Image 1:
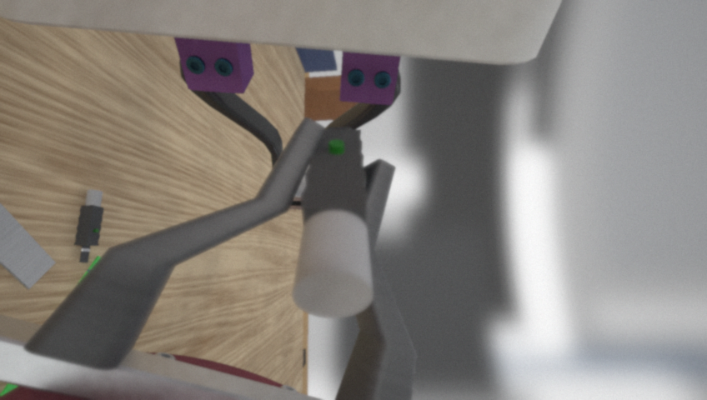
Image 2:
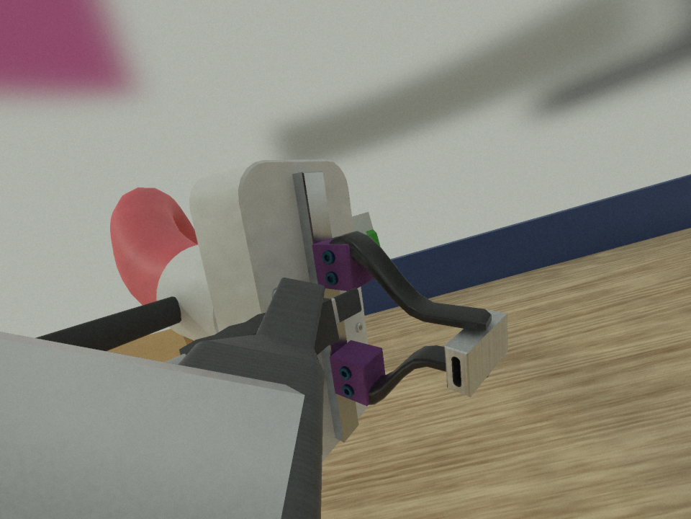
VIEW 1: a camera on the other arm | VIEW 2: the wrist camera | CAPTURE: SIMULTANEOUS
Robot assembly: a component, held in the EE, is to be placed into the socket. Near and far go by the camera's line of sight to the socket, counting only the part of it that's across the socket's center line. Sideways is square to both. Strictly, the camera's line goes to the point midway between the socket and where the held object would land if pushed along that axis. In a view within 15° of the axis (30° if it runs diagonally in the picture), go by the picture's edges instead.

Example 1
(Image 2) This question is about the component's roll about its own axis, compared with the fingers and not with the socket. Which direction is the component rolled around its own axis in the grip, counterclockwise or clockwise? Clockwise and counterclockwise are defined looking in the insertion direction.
Counterclockwise

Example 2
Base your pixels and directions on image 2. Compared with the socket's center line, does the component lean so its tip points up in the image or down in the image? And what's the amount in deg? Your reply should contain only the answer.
0.0°

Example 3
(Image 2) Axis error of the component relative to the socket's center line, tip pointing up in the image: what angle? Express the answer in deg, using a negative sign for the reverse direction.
0.0

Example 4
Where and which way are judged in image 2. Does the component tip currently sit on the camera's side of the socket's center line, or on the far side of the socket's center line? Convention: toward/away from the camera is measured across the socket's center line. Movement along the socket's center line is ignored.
Far side

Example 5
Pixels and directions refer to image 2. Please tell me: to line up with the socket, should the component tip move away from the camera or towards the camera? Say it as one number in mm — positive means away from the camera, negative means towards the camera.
-14.1

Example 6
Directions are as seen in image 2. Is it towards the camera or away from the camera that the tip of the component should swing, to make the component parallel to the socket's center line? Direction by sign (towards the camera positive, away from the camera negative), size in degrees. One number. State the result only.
0.0

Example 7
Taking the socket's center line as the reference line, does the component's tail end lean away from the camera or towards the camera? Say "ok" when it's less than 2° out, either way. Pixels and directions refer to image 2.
ok
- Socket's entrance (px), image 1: [293, 203]
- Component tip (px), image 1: [338, 129]
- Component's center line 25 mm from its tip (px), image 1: [337, 166]
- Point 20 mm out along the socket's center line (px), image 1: [285, 238]
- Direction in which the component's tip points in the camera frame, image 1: [-0.02, -0.56, 0.83]
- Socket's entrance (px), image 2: [456, 371]
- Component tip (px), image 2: [358, 299]
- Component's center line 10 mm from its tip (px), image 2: [335, 310]
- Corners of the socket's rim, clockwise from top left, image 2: [452, 356], [459, 359], [460, 386], [453, 384]
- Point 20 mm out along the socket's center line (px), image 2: [413, 416]
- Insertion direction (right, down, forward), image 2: [0.72, -0.24, 0.65]
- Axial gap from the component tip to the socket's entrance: 2.1 mm
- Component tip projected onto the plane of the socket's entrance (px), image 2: [362, 297]
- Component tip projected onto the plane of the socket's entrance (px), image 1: [339, 126]
